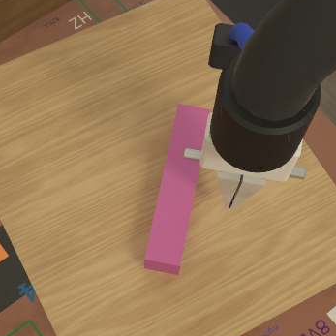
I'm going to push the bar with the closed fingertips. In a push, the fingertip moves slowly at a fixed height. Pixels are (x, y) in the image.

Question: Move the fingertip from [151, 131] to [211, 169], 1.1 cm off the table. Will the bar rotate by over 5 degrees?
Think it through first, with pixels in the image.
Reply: In the image, it goes mostly right.
The center of mass is at [178, 186].
The push's line passes above the center of mass.
Pushing right, above the center of mass, turns it clockwise.
Answer: Yes.
